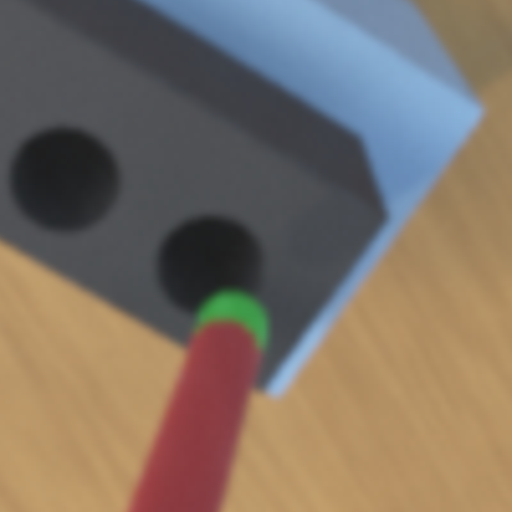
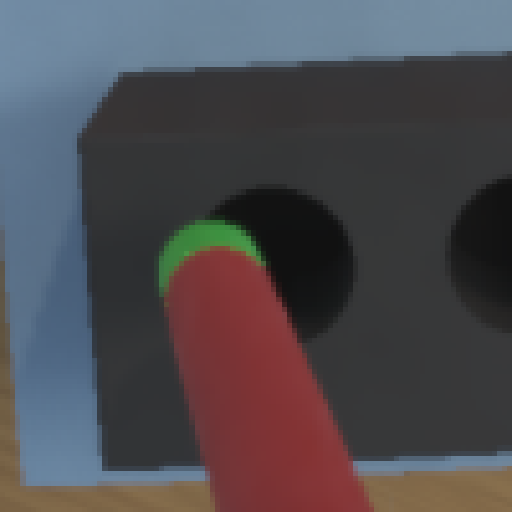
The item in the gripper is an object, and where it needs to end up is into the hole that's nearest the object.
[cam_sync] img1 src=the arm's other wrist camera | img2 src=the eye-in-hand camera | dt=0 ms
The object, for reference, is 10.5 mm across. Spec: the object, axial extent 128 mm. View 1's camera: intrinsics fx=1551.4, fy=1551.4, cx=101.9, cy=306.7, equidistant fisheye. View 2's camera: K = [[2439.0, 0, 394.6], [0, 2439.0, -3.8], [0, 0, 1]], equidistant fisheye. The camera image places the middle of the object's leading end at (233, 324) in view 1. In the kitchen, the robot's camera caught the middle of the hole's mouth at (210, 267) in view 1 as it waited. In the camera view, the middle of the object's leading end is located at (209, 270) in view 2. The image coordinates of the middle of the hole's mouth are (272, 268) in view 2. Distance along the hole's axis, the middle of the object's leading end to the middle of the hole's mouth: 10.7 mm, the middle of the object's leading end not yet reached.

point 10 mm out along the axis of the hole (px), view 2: (268, 290)
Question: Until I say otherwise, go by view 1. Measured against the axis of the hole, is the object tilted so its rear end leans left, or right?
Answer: left
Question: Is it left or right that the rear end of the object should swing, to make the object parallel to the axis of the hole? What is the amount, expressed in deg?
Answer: 6.8° right
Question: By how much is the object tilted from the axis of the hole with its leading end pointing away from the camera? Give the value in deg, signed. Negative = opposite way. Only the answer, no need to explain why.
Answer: 4.4
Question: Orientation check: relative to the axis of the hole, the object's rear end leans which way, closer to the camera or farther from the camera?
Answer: closer
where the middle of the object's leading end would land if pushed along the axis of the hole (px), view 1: (232, 297)
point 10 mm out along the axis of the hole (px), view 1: (211, 290)
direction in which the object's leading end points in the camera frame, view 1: [0.18, -0.32, 0.93]
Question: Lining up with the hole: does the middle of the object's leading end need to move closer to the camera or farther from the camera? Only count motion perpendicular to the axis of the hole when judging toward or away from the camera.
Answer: closer
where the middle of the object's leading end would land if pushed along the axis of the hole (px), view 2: (216, 247)
